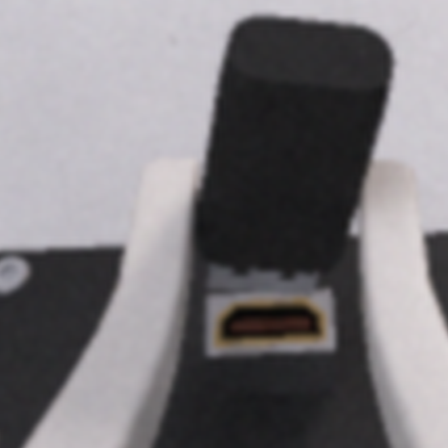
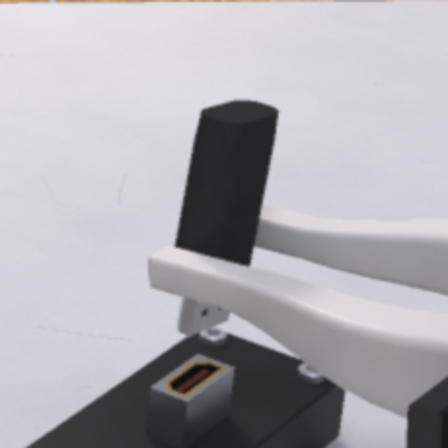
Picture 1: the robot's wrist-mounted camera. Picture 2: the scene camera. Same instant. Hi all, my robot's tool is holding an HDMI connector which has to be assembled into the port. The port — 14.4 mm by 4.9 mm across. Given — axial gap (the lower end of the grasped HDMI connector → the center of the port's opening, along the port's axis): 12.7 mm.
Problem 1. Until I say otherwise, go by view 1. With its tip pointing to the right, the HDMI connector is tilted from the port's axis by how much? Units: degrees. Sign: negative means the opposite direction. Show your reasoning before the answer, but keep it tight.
Tip at (260, 277)
30 mm back along its center line: (292, 134)
If it were straight, that would be at (257, 132)
The difference has a component of 35.4 px to the right
At about 8.35 px/mm, that's 35.4 / 8.35 = 4.2 mm
Its back end leans asin(4.2 / 30) = 8° that way, so its tip points to the left
Answer: -8
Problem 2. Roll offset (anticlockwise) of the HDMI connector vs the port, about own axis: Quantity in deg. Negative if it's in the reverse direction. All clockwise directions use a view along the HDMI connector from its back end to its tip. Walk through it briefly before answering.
Across its tip, its midline runs from (208, 273) to (311, 281)
Matched to the port, that would run from (208, 275) to (311, 279)
So it's rolled about 3° clockwise
Answer: -3
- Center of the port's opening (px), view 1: (270, 321)
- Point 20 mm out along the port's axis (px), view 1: (269, 237)
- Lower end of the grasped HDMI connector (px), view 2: (199, 325)
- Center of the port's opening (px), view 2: (192, 377)
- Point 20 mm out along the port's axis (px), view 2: (202, 289)
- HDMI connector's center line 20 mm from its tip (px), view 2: (217, 231)
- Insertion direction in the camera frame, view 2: [-0.02, 0.89, 0.45]
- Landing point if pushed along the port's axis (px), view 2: (193, 381)
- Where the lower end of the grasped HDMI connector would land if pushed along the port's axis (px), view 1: (261, 329)
